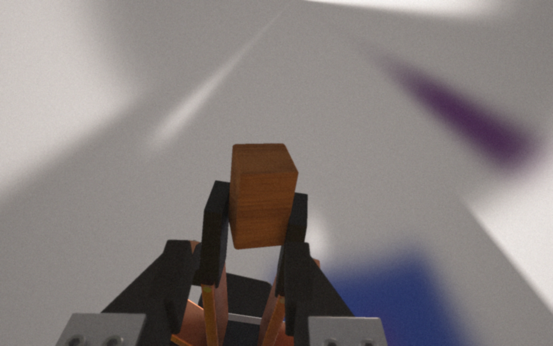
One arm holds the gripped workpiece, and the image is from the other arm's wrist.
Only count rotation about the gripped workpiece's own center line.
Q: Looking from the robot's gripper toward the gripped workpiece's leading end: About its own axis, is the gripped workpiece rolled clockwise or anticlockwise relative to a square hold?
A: Clockwise

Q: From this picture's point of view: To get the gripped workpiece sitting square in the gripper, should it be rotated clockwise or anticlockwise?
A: Clockwise

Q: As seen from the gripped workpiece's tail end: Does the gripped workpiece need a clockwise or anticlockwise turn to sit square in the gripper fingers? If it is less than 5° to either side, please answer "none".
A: Anticlockwise

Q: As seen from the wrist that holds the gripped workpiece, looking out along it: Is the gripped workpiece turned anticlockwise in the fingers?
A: No

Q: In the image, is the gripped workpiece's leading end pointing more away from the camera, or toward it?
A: Toward
